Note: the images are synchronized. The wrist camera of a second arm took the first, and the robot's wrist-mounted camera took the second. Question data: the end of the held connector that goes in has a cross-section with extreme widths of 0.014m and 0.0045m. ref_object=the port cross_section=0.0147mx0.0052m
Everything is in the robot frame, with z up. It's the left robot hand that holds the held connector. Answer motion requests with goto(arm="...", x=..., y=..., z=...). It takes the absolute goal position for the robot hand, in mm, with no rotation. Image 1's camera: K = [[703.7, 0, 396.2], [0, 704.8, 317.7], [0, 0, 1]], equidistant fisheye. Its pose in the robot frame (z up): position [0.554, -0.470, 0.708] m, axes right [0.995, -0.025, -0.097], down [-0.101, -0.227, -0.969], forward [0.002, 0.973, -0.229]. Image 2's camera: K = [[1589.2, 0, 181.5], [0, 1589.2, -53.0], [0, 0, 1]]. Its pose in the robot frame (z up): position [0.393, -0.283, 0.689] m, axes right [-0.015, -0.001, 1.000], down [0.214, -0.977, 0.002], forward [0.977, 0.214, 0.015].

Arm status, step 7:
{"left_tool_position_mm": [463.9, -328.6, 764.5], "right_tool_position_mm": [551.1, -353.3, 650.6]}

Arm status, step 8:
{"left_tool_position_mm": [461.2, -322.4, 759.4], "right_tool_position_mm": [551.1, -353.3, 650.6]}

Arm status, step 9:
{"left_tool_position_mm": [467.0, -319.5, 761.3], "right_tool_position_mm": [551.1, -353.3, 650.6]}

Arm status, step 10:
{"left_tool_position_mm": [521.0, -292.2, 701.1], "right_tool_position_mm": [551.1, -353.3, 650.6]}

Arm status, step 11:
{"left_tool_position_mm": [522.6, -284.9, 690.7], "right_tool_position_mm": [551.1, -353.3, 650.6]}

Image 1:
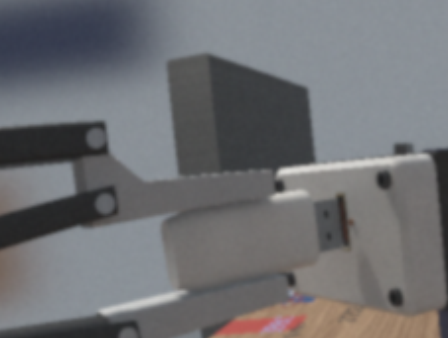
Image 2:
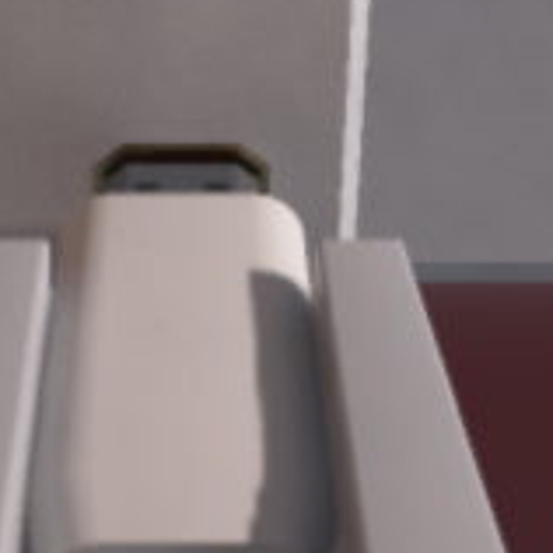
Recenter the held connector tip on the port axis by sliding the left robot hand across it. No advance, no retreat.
goto(arm="left", x=522.7, y=-285.0, z=690.7)
